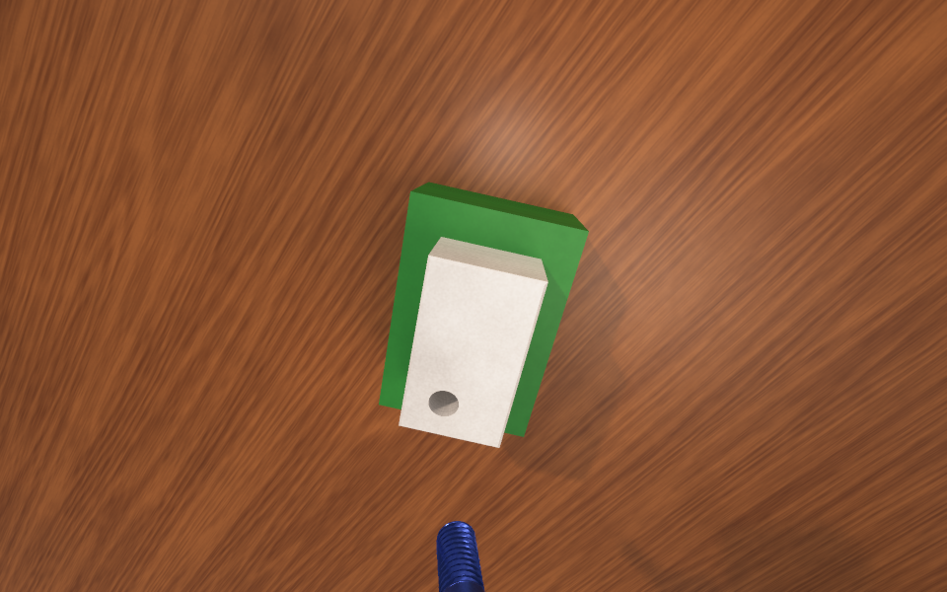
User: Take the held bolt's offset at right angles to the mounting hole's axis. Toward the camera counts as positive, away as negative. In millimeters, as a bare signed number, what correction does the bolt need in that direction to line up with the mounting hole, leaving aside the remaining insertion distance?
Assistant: 4.8
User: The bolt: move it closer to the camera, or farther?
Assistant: Closer
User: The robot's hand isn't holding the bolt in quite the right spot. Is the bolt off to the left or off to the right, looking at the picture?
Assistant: It's off to the right.
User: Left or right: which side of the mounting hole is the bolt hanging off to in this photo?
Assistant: right
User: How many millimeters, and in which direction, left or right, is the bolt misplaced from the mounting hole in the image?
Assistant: 8.4 mm, right
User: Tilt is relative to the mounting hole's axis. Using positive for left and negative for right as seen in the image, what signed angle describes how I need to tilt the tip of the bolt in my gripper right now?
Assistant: -9.5°
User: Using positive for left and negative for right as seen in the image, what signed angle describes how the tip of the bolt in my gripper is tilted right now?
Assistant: 9.5°
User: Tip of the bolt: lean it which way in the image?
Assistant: Right
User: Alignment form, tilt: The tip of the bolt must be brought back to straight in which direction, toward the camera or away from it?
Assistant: The tip must be brought back 13.1° toward the camera.
